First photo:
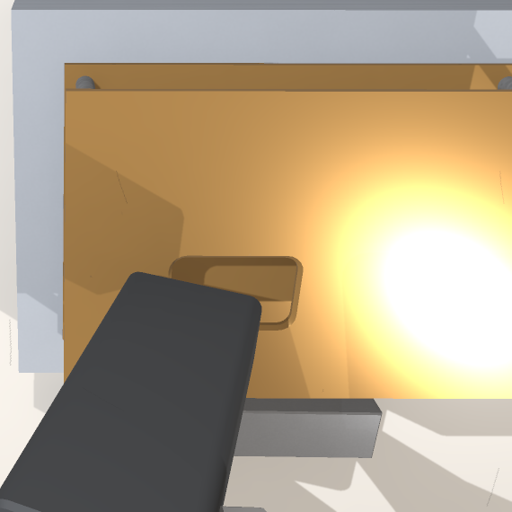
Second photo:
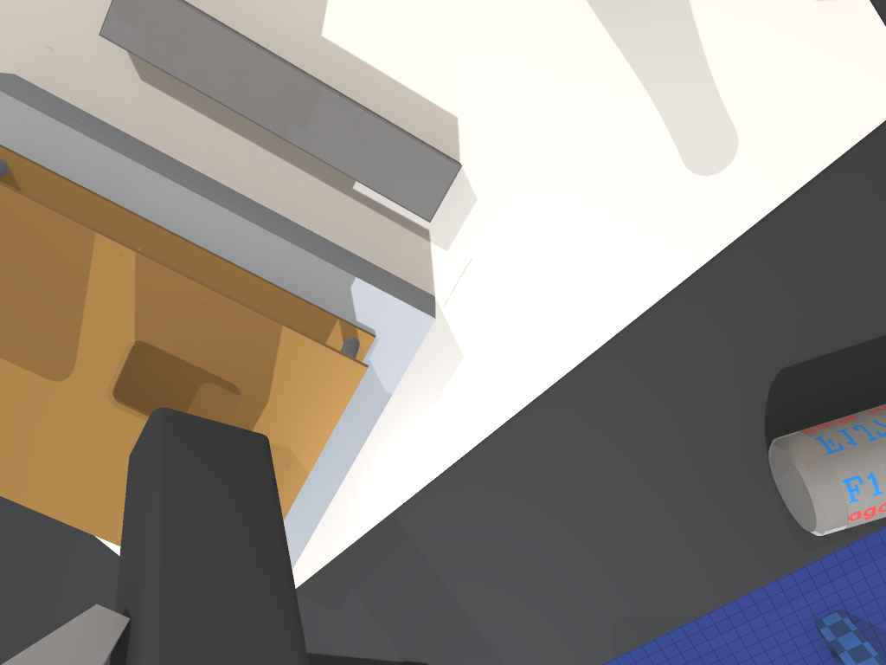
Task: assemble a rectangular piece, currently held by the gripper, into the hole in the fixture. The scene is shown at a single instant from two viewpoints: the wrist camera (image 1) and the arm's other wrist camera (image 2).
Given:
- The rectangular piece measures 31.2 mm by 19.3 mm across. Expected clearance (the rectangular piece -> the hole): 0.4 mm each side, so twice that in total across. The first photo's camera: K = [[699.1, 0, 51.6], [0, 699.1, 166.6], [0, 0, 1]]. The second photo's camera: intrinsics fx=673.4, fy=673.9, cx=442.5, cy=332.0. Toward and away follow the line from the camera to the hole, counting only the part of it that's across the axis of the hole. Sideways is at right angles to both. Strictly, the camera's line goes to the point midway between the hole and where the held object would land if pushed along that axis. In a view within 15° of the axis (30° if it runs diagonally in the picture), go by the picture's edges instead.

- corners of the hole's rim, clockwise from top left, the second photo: (133, 339), (242, 391), (214, 449), (107, 399)
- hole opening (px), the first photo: (233, 293)
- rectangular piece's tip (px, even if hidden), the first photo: (190, 317)

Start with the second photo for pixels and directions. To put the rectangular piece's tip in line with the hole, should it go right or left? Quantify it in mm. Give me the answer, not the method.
14.0 mm left

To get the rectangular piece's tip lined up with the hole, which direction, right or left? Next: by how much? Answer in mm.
14.0 mm left

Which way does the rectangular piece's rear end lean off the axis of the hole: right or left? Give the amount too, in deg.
21.3° right

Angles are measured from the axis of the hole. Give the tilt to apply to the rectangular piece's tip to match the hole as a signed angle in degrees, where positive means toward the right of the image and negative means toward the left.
+21.3°
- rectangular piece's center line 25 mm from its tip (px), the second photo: (204, 515)
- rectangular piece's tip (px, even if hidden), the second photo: (201, 448)
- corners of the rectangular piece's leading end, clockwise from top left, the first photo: (132, 271), (259, 299), (249, 365), (127, 334)
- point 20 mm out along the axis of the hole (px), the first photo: (253, 340)
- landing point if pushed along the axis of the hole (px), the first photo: (180, 285)
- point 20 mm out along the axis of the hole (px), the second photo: (145, 428)
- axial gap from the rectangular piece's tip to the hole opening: 14.4 mm
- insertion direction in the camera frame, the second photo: [-0.02, -0.31, 0.95]
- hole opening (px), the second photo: (174, 395)
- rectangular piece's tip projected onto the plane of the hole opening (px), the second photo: (217, 424)
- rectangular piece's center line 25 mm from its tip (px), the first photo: (166, 379)

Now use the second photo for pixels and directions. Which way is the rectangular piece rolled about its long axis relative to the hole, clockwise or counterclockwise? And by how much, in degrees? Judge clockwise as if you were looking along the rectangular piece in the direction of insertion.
1.9° clockwise
